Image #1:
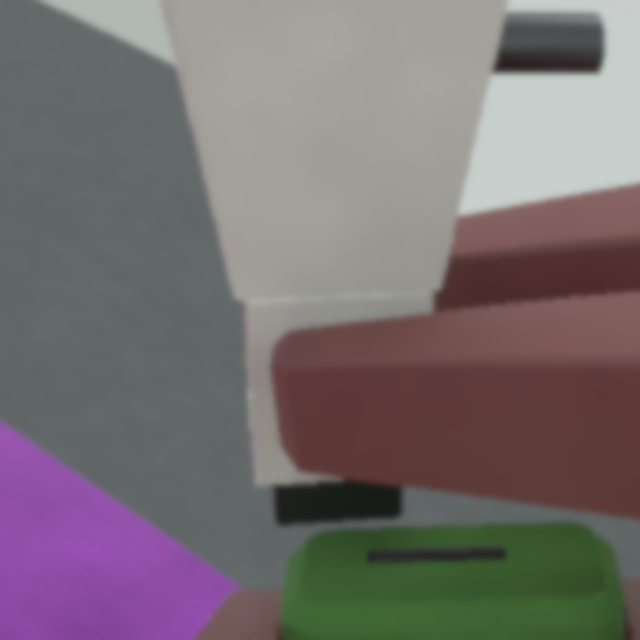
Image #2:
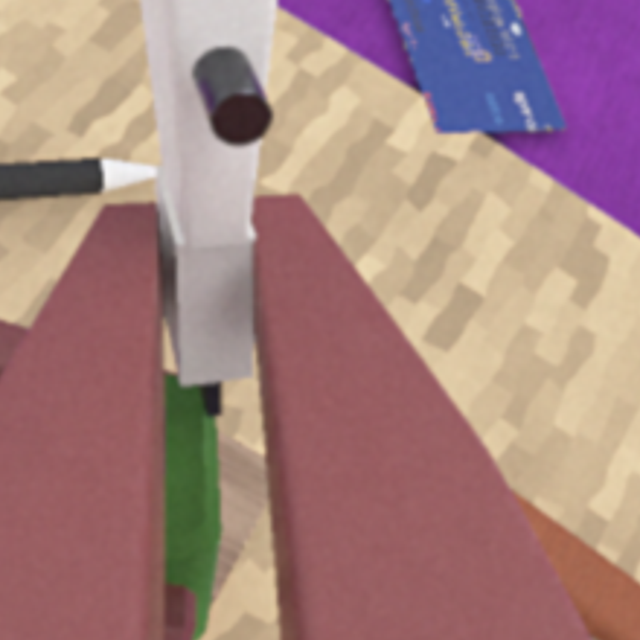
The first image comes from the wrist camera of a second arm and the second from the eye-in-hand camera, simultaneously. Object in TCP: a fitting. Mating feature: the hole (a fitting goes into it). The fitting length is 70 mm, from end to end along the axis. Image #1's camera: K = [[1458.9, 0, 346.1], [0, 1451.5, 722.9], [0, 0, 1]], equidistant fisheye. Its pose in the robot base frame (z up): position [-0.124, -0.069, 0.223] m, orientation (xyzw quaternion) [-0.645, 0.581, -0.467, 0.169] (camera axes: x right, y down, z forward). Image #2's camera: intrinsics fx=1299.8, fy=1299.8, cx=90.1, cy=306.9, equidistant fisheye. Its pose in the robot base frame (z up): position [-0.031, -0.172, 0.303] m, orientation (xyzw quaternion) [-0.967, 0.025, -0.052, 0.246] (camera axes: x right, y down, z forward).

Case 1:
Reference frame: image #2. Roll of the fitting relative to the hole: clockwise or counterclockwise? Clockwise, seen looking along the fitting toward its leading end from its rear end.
Counterclockwise
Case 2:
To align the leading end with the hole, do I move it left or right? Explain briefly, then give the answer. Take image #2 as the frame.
Leading end at (205, 384), hole at (153, 438)
Gap along the axis ≈ 1.1 mm
Pushed straight in, it lands at (205, 391)
Its miss has a component of 46.3 px right
Scale that way ≈ 8.7 px/mm
Offset = 46.3 / 8.7 = 5.3 mm
Final answer: Left
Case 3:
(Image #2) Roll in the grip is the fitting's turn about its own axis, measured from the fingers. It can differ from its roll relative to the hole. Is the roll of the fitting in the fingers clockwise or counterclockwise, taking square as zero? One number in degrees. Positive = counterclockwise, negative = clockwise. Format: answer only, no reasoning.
8
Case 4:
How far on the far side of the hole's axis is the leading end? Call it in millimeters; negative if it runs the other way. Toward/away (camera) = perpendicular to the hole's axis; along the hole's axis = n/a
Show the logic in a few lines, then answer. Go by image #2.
Image #2: leading end at (205, 384), hole at (153, 438)
Image #1: leading end at (338, 517), hole at (436, 554)
Let g be the gap along the axis, d the offset away from image #2's camera, and s the offset to the right in image #2
s ≈ 5.3 mm
In image #2 it looks 6.9 mm out along the axis: 0.78 g + 0.63 d - 0.01 s = 6.9
In image #1 it looks -9.3 mm across the axis (right is positive): -1.0 d + 0.08 s = -9.3
Solving: g = 1.1 mm, d = 9.7 mm
Final answer: 9.7
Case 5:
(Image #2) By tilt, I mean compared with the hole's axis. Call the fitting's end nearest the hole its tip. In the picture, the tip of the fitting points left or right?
right
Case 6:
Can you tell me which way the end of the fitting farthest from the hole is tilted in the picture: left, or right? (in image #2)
Left
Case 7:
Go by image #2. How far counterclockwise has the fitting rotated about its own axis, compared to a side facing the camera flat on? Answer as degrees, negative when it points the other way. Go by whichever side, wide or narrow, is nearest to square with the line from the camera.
9
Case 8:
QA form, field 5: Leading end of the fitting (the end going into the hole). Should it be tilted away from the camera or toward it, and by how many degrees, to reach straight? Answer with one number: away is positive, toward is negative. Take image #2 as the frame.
-4°
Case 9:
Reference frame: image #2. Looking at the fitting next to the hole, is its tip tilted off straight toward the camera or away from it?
Its tip is tilted off away from the camera.
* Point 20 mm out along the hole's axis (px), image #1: (428, 357)
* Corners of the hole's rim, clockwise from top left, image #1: (369, 551), (503, 546), (504, 558), (368, 563)
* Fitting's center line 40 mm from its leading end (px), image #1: (333, 123)
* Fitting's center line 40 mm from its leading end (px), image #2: (200, 77)
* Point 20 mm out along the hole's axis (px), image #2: (167, 287)
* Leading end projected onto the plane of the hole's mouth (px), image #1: (338, 526)
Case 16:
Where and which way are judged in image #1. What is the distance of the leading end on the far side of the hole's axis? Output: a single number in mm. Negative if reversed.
6.5
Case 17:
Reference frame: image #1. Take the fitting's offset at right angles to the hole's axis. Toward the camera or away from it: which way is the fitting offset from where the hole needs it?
Away
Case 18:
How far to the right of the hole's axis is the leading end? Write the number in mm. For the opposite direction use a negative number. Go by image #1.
-9.1
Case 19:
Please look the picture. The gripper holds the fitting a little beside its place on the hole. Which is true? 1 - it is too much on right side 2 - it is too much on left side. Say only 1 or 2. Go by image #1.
2
